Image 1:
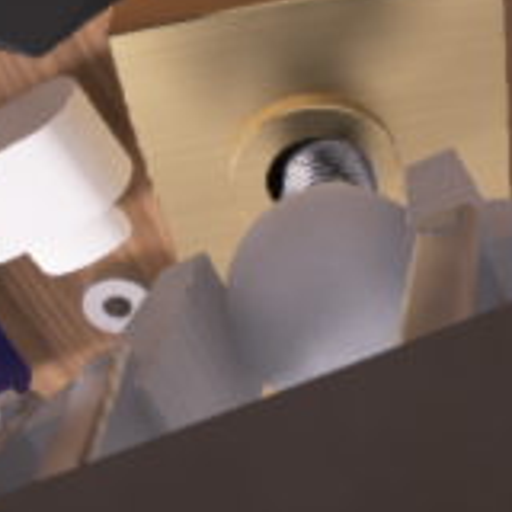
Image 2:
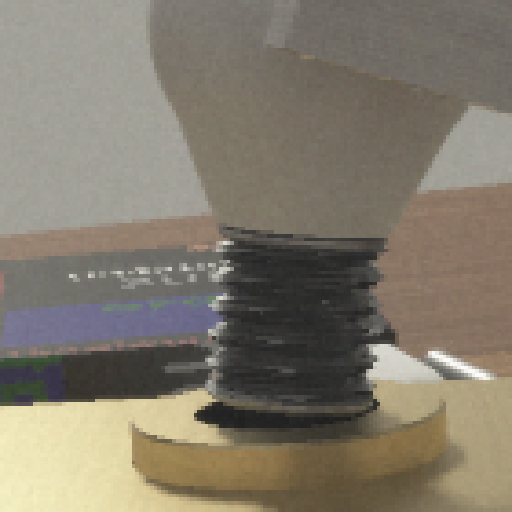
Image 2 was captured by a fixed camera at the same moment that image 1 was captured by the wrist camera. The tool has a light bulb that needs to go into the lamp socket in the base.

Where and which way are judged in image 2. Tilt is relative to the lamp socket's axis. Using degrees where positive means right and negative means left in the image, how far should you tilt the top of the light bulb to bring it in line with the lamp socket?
-8°
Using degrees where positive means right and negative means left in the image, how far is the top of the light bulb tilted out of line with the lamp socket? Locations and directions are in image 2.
8°
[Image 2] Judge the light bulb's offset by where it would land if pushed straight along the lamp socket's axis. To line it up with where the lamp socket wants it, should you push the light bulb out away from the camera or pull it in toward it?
Push out
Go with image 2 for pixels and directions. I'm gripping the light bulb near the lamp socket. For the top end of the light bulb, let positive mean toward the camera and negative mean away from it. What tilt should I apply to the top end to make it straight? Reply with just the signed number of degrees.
2
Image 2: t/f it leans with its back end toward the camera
false
